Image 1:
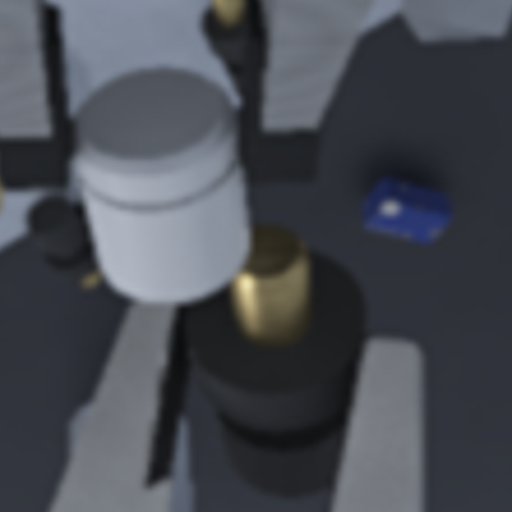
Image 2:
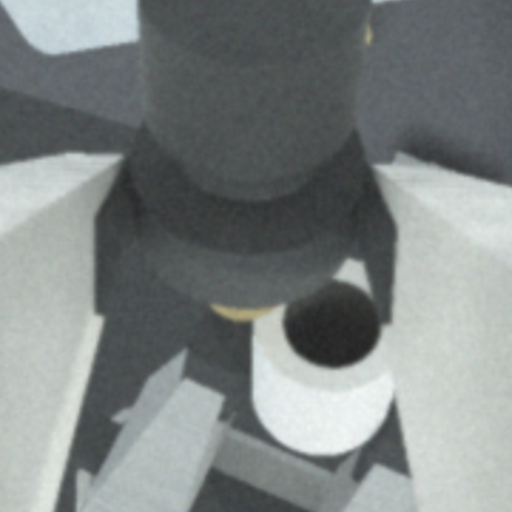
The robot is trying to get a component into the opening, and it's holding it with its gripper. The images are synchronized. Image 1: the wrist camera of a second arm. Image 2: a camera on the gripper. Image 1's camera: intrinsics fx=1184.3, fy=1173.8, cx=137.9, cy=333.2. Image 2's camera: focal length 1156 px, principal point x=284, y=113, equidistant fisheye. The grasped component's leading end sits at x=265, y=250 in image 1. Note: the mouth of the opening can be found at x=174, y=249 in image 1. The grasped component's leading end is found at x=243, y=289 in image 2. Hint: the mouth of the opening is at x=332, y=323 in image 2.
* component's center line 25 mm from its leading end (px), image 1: x=279, y=350
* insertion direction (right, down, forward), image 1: [-0.14, -0.64, -0.75]
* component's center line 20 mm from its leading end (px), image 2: x=247, y=194
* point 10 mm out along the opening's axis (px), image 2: x=338, y=287
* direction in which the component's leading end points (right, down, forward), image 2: [-0.05, 0.68, 0.74]
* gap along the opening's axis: 1.5 mm
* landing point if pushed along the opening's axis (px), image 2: x=243, y=295
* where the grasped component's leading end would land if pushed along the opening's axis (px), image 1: x=264, y=243
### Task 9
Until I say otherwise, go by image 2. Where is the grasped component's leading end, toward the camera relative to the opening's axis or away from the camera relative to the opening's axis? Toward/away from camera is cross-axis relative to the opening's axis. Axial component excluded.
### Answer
away
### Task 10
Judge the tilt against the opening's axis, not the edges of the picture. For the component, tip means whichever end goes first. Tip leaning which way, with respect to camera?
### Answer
Toward the camera.
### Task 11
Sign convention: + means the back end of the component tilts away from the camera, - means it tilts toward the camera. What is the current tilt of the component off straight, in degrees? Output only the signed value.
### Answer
+6
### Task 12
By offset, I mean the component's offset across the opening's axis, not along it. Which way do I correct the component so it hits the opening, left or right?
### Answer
right
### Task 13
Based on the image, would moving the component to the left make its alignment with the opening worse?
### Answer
Yes
